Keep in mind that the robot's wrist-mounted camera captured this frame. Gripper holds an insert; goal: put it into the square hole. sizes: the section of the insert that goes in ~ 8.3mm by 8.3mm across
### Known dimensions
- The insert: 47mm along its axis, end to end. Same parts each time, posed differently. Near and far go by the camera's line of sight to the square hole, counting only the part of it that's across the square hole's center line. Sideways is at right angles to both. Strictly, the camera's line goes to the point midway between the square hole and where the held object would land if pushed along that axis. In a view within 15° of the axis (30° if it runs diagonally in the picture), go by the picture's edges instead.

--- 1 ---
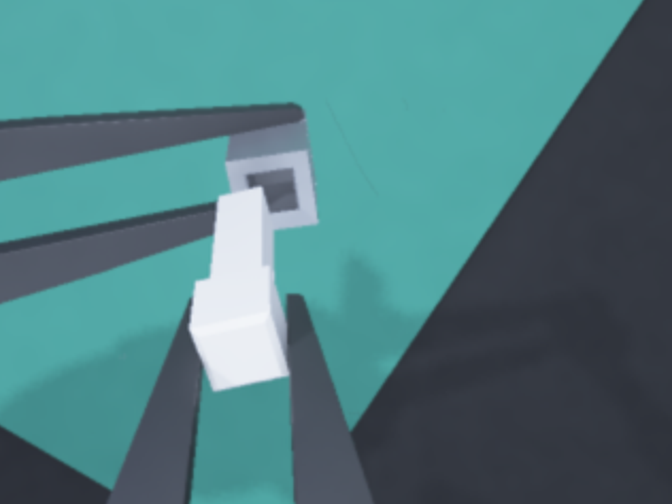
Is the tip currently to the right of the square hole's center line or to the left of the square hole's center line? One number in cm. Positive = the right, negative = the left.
-0.5
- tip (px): [246, 210]
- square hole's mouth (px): [272, 193]
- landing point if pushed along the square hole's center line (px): [247, 195]
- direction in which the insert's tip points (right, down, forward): [-0.02, -0.55, 0.83]

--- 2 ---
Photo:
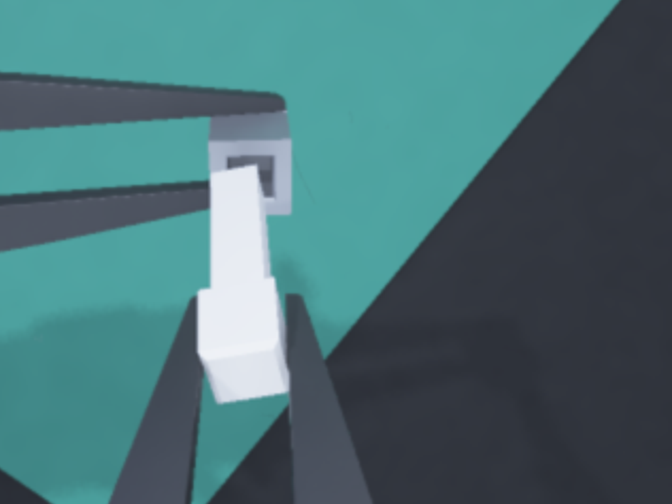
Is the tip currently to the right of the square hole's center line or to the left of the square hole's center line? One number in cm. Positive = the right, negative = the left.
-0.2
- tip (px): [238, 187]
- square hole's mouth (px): [250, 178]
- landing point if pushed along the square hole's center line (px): [238, 167]
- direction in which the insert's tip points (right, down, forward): [-0.07, -0.70, 0.71]

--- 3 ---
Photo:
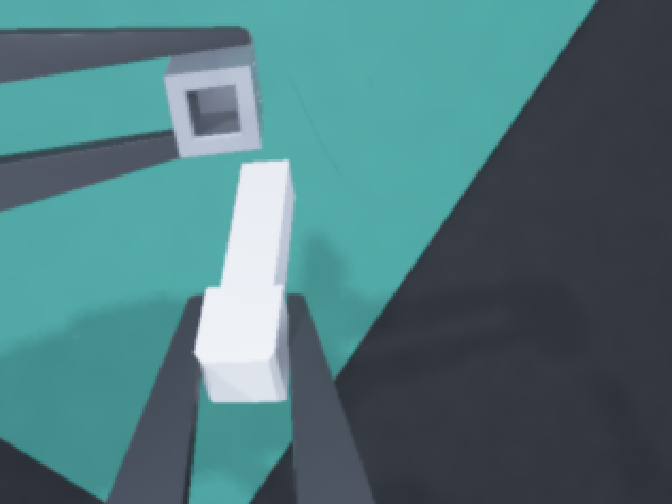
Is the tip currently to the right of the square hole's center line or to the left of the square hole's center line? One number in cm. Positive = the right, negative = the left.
1.1
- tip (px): [269, 179]
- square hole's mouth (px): [213, 113]
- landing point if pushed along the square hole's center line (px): [269, 160]
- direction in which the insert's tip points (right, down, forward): [0.07, -0.74, 0.67]

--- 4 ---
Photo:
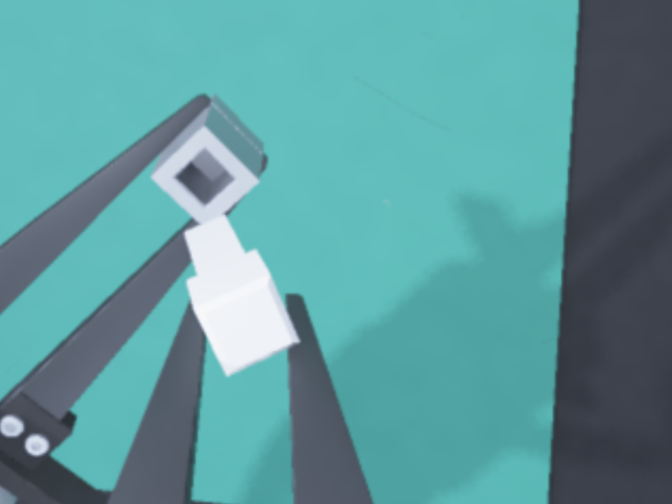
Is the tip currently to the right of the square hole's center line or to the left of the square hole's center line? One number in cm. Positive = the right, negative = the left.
0.5
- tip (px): [213, 242]
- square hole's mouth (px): [204, 179]
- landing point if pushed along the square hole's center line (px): [220, 210]
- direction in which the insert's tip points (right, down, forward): [-0.19, -0.34, 0.92]

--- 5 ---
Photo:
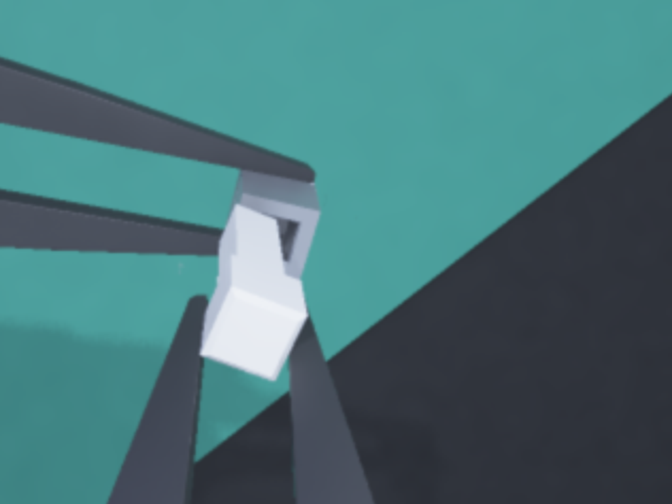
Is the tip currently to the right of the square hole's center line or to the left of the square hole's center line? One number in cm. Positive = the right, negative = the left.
-0.5
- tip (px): [247, 230]
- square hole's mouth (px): [271, 238]
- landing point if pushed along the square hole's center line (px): [247, 220]
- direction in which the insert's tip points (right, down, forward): [-0.06, -0.42, 0.91]

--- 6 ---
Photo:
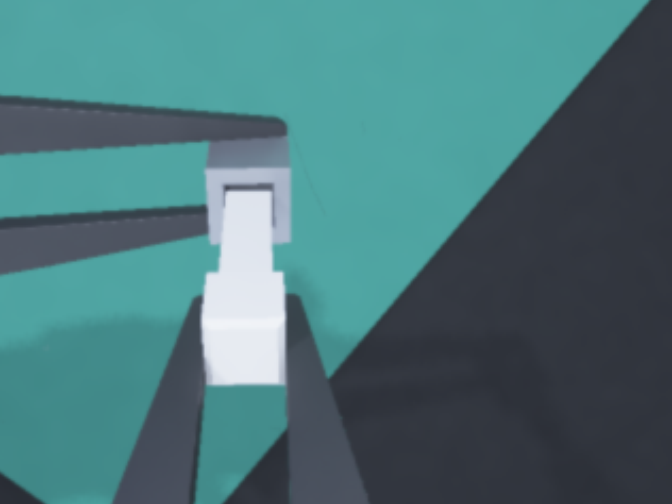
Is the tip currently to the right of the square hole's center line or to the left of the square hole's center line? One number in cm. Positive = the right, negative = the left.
0.0
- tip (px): [249, 210]
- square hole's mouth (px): [249, 207]
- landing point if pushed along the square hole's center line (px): [249, 207]
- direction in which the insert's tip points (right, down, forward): [-0.02, -0.55, 0.83]

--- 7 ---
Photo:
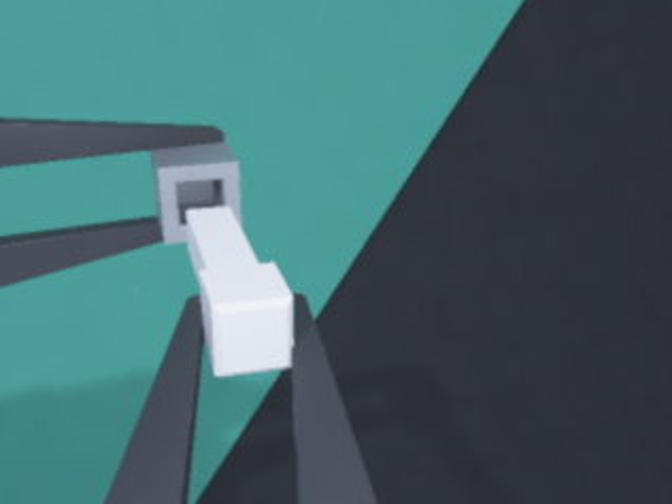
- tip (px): [208, 228]
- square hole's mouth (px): [201, 203]
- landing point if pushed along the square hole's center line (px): [202, 212]
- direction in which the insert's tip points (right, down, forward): [-0.22, -0.43, 0.87]

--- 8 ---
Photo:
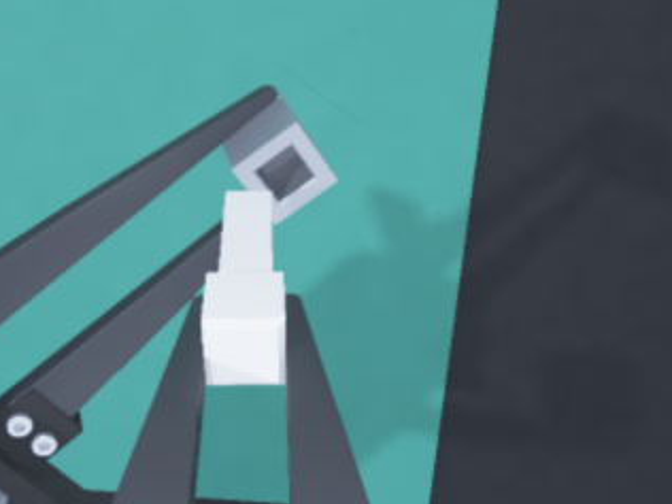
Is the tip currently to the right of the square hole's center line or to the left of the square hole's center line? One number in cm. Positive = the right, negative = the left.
-0.9
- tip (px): [249, 210]
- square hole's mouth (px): [285, 175]
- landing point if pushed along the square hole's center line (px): [239, 186]
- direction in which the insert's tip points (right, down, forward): [-0.02, -0.55, 0.83]
